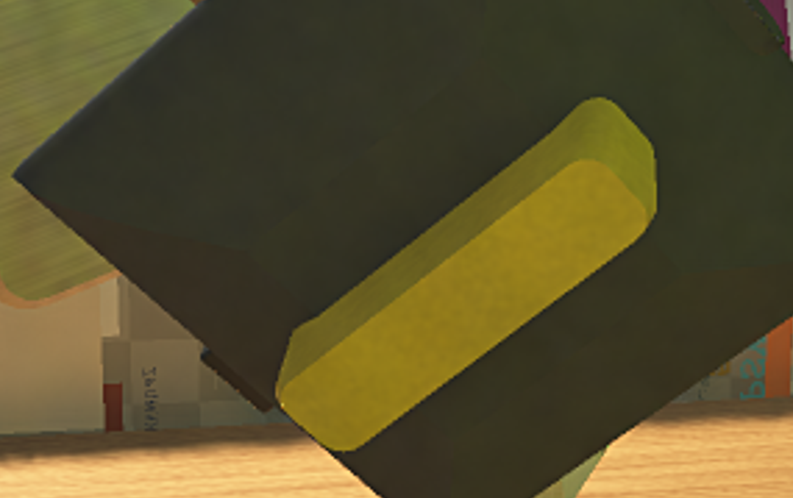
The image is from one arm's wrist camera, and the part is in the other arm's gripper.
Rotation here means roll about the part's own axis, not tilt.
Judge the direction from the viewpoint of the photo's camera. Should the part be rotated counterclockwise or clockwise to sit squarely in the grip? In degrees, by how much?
clockwise, 32°
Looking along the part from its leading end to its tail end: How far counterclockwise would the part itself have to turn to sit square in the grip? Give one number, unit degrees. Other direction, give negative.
-32
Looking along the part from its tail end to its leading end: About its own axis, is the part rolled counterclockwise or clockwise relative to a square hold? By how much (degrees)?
clockwise, 32°
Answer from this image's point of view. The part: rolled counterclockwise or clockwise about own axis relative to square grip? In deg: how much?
counterclockwise, 32°
